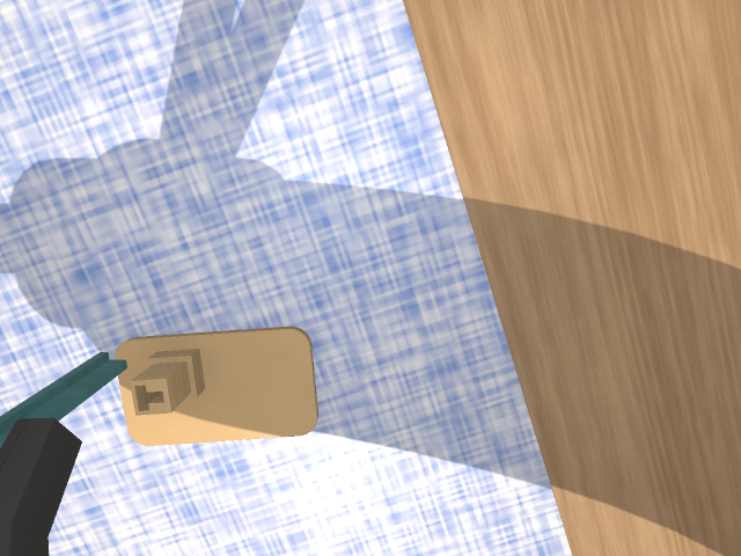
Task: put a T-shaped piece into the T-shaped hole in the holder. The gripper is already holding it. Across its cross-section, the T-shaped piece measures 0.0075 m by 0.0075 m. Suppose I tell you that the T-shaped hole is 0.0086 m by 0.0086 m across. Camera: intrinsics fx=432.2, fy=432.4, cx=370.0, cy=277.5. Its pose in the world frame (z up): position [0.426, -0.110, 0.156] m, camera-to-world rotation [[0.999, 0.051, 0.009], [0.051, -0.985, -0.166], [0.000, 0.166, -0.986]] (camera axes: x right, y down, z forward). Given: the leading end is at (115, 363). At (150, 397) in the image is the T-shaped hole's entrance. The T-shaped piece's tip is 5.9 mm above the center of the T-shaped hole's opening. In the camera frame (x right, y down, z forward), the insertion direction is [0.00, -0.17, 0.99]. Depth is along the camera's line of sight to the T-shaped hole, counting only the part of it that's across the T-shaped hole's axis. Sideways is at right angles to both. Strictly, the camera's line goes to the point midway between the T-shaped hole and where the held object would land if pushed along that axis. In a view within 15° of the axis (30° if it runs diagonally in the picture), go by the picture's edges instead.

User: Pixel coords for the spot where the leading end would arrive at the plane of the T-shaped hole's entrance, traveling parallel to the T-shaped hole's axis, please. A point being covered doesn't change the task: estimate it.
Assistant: (126, 356)
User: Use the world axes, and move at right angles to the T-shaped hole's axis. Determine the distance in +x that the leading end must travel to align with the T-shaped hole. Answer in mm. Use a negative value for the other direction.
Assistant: 7.0
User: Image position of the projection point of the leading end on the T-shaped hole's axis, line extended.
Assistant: (140, 406)
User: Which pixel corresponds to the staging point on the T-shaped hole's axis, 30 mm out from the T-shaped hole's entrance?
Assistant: (89, 450)
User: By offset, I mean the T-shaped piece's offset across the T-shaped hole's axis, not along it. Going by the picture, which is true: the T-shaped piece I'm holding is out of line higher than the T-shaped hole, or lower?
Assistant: higher
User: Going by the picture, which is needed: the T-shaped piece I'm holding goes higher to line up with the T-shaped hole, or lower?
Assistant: lower
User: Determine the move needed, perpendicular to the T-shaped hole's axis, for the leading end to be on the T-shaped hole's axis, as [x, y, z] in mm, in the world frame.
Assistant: [7.0, -13.3, 0.0]
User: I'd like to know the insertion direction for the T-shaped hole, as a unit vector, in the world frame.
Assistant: [0.00, 0.00, -1.00]
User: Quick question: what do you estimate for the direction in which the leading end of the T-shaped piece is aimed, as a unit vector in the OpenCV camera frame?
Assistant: [0.05, -0.25, 0.97]
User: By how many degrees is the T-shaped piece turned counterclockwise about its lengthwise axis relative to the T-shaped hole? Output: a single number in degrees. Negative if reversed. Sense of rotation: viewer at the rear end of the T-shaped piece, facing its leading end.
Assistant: -4
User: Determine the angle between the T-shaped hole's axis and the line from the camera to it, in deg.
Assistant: 36
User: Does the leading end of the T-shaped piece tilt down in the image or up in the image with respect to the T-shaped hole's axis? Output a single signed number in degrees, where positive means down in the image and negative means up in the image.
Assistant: -2
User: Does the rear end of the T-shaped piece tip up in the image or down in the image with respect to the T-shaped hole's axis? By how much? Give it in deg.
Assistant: 2° down
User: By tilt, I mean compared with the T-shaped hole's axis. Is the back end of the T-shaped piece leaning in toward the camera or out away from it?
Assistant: away
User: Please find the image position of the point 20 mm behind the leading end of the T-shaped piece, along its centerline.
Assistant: (65, 398)
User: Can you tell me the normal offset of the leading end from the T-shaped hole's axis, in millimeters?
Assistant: 15.0
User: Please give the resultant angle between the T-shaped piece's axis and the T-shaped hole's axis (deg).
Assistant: 6
